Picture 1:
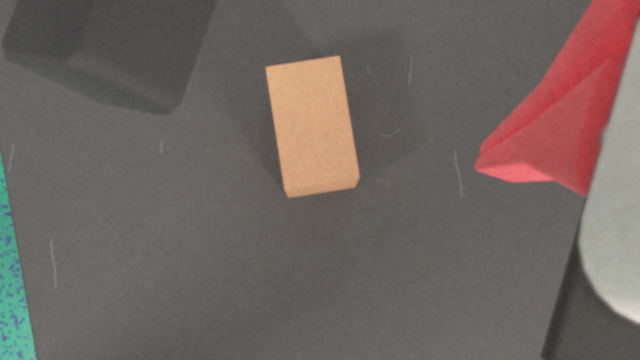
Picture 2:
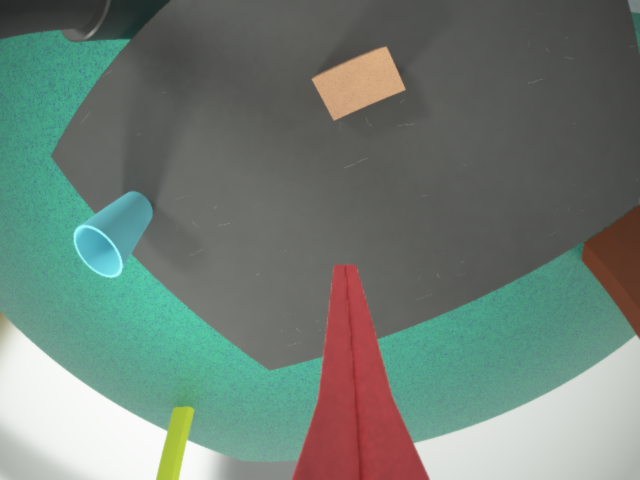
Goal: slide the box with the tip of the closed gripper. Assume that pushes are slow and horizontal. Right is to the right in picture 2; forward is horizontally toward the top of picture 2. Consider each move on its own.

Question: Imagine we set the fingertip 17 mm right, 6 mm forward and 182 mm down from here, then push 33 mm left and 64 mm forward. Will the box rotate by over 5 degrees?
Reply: Yes

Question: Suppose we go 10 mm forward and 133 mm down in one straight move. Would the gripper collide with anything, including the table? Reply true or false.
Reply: false

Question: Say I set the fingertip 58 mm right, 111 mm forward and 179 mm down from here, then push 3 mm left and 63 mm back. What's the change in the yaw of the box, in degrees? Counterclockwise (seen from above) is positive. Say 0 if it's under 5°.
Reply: -25

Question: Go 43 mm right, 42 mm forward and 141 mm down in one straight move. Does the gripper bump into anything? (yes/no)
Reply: no

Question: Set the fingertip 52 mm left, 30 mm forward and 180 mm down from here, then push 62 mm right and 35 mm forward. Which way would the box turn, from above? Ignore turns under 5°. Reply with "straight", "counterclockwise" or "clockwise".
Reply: straight

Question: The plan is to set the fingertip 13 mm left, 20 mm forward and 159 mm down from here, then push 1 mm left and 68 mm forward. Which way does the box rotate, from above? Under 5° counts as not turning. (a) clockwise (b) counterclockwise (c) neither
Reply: a
